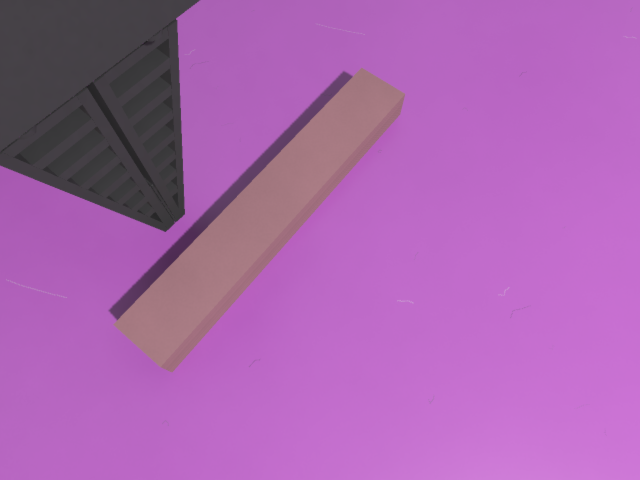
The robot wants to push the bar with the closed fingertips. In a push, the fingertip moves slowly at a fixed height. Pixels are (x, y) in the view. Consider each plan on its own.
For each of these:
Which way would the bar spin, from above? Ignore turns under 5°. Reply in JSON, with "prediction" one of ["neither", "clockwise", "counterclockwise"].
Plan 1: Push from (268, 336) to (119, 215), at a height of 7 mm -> {"prediction": "clockwise"}
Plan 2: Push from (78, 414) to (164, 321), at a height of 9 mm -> {"prediction": "neither"}
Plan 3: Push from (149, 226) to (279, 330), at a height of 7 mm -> {"prediction": "counterclockwise"}
